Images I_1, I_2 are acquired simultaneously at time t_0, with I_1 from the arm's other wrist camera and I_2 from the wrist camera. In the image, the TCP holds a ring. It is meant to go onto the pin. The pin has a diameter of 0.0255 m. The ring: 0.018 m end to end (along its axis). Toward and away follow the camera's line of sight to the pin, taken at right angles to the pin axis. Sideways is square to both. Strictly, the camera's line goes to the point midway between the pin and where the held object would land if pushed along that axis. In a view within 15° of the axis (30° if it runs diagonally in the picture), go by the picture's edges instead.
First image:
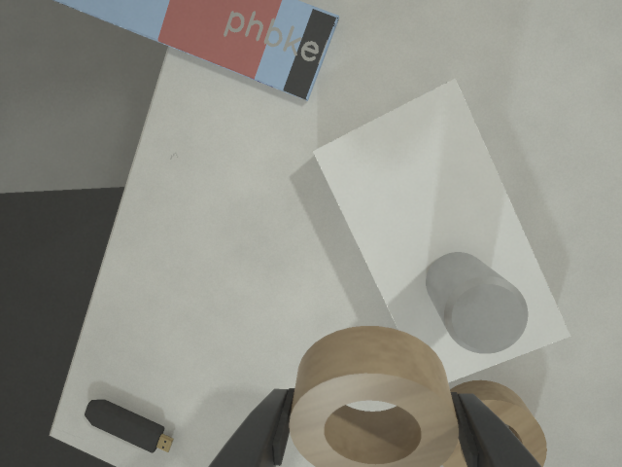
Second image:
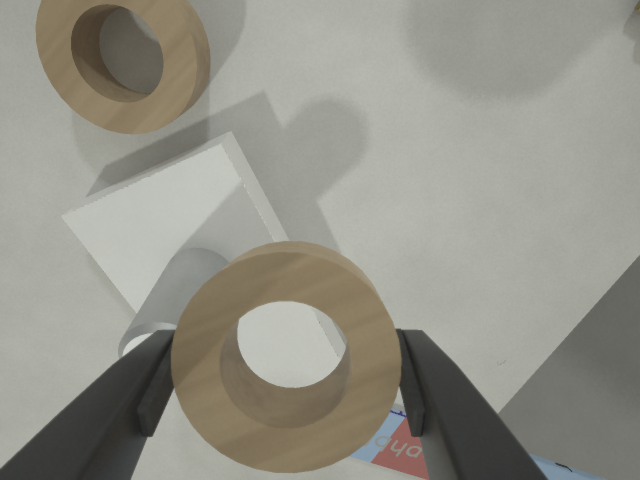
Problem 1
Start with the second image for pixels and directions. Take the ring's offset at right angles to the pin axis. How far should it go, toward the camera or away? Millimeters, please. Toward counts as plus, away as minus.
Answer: -28.1 mm

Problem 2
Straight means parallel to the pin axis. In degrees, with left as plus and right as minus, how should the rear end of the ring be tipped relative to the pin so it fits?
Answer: -6.6°

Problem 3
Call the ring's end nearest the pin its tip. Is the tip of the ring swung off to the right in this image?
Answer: Yes.

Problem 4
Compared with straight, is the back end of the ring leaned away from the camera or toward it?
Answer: Toward the camera

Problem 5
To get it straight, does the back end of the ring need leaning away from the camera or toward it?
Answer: Away from the camera

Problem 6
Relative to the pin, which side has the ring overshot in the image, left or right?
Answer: Right

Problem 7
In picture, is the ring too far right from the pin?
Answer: Yes

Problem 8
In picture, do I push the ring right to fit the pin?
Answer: No
